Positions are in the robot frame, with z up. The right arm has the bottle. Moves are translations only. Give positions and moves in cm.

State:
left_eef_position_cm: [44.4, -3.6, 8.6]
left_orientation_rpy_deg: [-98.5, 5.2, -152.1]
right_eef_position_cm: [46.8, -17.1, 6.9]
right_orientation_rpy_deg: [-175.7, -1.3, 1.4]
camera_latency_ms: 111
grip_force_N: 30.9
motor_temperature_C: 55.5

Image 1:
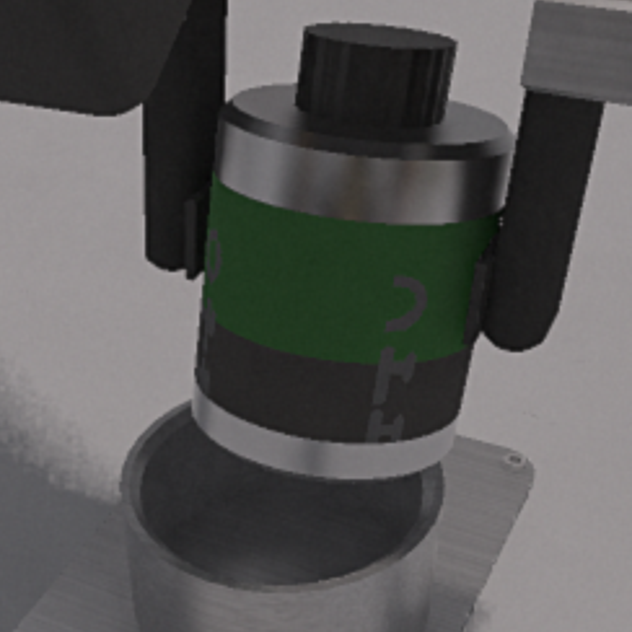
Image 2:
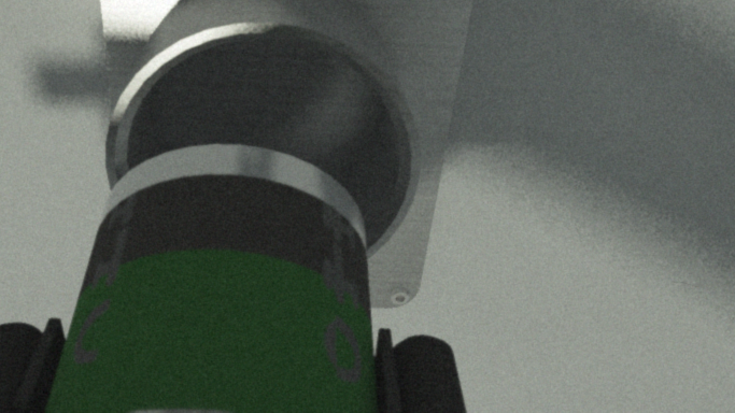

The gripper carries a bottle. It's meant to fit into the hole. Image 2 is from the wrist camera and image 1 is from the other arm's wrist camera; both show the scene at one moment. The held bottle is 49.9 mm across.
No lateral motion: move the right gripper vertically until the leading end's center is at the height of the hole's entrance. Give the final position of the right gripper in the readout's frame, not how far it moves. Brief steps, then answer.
Now at [46.8, -17.1, 6.9]
Move by [0.0, 0.0, -0.8]
x: 46.8 + 0.0 = 46.8
y: -17.1 + 0.0 = -17.1
z: 6.9 - 0.8 = 6.1
Answer: [46.8, -17.1, 6.1]
